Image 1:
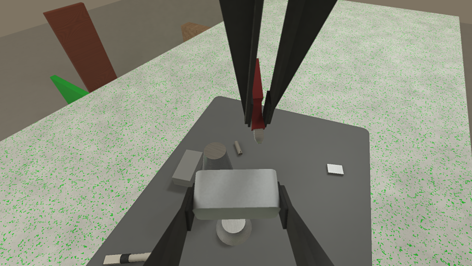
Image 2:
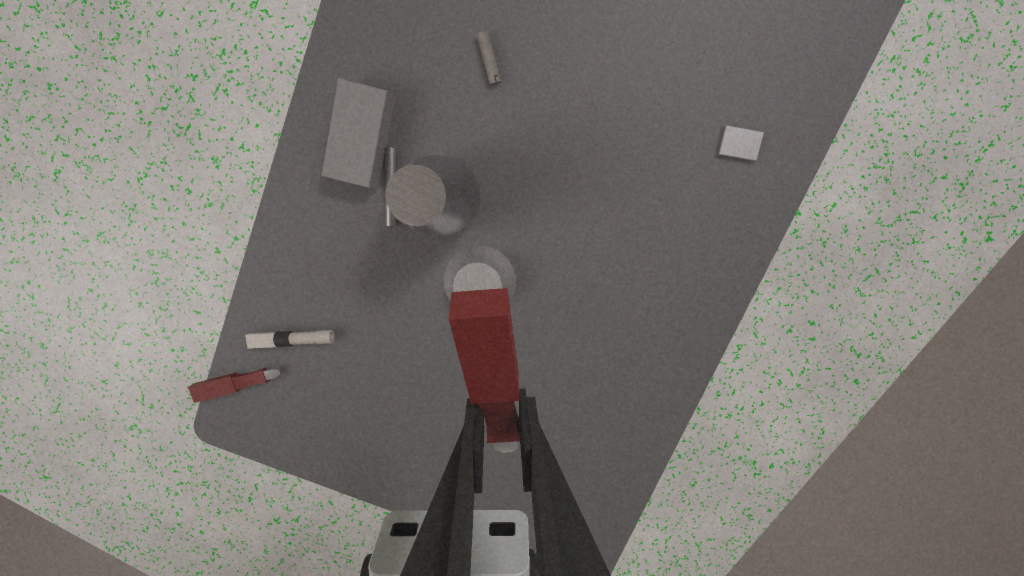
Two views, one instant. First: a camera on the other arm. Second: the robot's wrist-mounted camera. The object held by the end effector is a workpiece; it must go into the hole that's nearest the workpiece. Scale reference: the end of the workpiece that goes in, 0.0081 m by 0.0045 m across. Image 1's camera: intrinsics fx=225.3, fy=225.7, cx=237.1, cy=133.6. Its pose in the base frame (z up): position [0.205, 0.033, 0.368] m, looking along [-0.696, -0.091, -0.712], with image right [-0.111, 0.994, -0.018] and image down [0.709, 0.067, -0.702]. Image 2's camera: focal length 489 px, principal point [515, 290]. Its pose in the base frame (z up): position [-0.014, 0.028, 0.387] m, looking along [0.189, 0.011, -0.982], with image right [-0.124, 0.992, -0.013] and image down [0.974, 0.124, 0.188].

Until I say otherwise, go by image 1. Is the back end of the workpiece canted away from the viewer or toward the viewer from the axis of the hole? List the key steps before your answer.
Leading end at [259, 143]
50 mm back along its center line: [253, 88]
If it were straight, that would be at [255, 100]
The difference has a component of 15.2 px toward the viewer
At about 0.75 px/mm, that's 15.2 / 0.75 = 20.3 mm
Its back end leans asin(20.3 / 50) = 24° that way, so its leading end points away from the viewer
So: toward
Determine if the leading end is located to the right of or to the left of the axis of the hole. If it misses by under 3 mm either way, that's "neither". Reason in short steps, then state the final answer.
Leading end at [259, 143], hole at [260, 179]
Gap along the axis ≈ 34.3 mm
Pushed straight in, it lands at [263, 181]
Its miss has a component of 2.5 px to the right
Scale that way ≈ 1.31 px/mm
Offset = 2.5 / 1.31 = 1.9 mm
So: neither
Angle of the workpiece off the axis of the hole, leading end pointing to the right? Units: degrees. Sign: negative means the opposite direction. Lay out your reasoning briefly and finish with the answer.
Leading end at [259, 143]
50 mm back along its center line: [253, 88]
If it were straight, that would be at [255, 100]
The difference has a component of 1.6 px to the left
At about 1.07 px/mm, that's 1.6 / 1.07 = 1.5 mm
Its back end leans asin(1.5 / 50) = 2° that way, so its leading end points to the right
So: +2
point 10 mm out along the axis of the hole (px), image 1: [259, 167]
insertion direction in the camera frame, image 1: [0.02, 0.83, -0.56]
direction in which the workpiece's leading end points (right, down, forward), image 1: [0.10, 0.98, -0.18]
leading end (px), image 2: [507, 449]
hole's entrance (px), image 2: [502, 528]
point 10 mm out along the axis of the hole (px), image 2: [501, 508]
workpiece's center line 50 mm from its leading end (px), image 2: [491, 366]
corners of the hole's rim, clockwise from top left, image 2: [490, 522], [514, 522], [514, 535], [489, 535]
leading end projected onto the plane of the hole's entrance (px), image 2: [508, 522]
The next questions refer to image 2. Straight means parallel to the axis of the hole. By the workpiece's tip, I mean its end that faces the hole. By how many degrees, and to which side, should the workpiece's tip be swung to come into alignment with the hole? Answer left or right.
5 degrees, left
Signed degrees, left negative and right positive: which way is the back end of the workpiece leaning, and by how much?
-5°
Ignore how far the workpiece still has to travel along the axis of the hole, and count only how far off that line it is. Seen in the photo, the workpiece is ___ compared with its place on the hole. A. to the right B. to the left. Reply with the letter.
A
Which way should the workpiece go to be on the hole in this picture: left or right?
left
